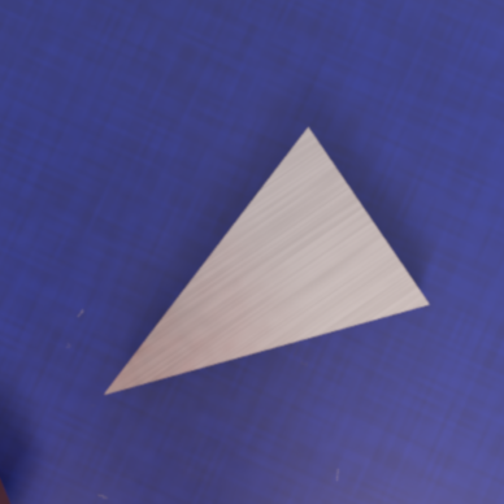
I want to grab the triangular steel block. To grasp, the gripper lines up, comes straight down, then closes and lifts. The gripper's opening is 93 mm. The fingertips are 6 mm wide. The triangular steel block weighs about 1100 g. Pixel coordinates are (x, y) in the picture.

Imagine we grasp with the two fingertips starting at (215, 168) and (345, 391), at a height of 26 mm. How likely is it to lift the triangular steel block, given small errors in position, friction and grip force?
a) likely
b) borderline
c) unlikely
b
